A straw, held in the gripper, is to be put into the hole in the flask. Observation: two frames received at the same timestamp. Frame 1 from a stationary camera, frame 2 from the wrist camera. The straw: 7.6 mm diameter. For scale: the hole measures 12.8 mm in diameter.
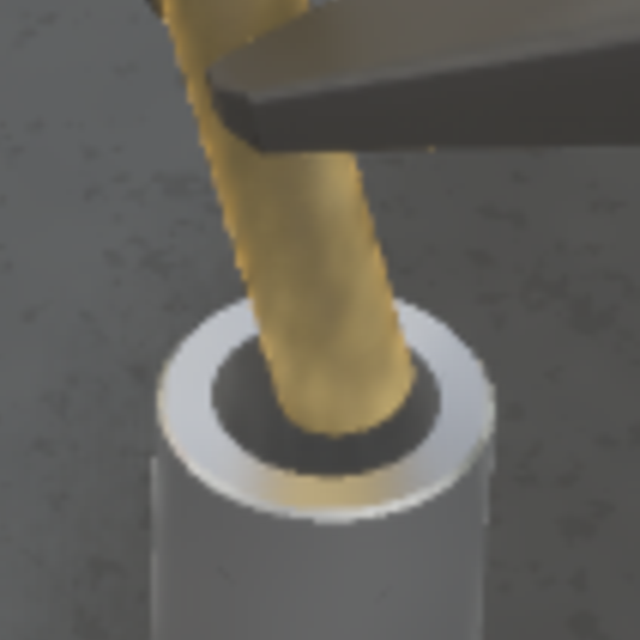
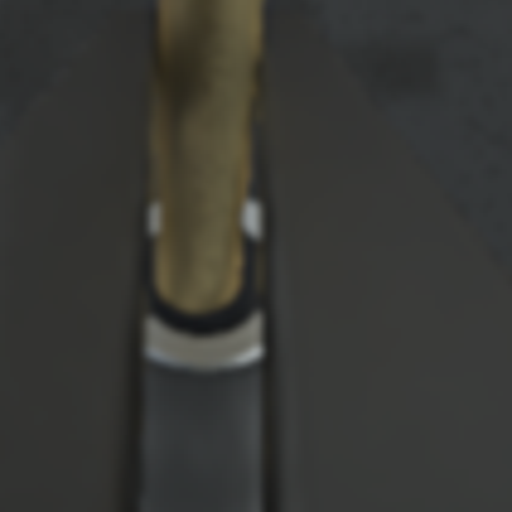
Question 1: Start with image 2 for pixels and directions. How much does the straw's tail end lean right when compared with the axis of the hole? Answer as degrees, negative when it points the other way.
1
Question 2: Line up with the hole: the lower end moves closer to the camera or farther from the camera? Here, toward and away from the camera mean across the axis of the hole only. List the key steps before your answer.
Image 2: lower end at (197, 278), hole at (203, 275)
Image 1: lower end at (345, 382), hole at (326, 397)
Let g be the gap along the axis, d the offset away from image 2's camera, and s the offset to the right in image 2
s ≈ -0.5 mm
In image 2 it looks -0.3 mm out along the axis: 0.38 g + 0.93 d + 0.01 s = -0.3
In image 1 it looks 0.9 mm out along the axis: 0.73 g - 0.28 d + 0.62 s = 0.9
Solving: g = 1.3 mm, d = -0.9 mm
Final answer: Farther
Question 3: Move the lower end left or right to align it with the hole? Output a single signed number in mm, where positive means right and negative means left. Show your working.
Lower end at (197, 278), hole at (203, 275)
Gap along the axis ≈ 1.3 mm
Pushed straight in, it lands at (197, 283)
Its miss has a component of 5.6 px left
Scale that way ≈ 10.73 px/mm
Offset = 5.6 / 10.73 = 0.5 mm
Final answer: 0.5
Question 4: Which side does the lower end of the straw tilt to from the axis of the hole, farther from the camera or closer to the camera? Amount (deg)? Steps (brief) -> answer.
If it were straight, the straw would be seen about 22° from end-on
It's seen about 36° from end-on
Its tail end leans 36 - 22 = 14° farther from the camera, so its lower end points closer to the camera
Final answer: 14° closer
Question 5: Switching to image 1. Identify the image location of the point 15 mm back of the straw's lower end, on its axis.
(292, 199)
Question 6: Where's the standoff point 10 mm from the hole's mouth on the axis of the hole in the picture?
(332, 263)
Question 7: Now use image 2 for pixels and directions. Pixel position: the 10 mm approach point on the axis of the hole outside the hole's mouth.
(205, 232)
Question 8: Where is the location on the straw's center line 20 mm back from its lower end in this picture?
(204, 135)
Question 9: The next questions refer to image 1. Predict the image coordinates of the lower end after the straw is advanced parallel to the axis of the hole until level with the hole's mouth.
(344, 399)
